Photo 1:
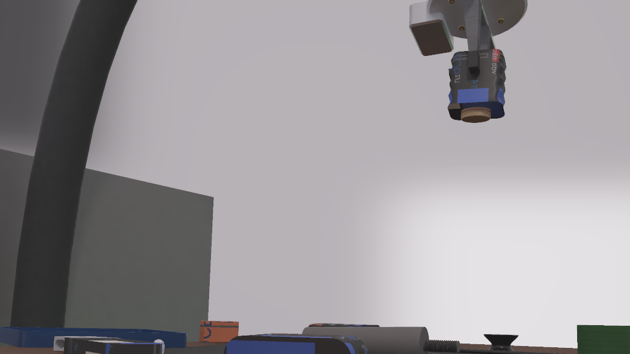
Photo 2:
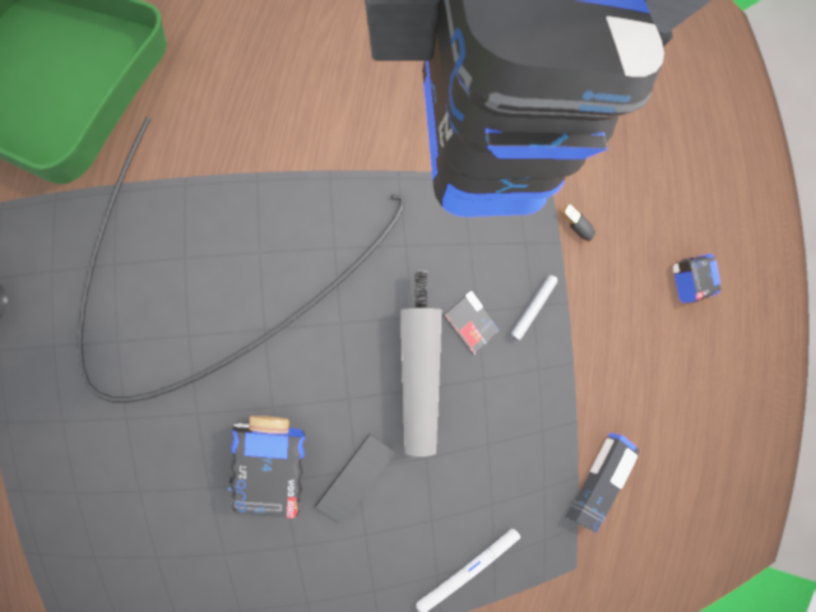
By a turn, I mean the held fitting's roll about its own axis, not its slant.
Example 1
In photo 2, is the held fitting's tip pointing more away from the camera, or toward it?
away

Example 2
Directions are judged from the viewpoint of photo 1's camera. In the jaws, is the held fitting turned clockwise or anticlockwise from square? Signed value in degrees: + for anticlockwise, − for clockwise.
-3.6

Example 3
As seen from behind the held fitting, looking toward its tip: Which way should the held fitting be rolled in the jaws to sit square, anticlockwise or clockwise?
clockwise

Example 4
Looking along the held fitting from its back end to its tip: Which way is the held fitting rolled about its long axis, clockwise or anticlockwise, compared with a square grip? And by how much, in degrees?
anticlockwise, 3.6 degrees
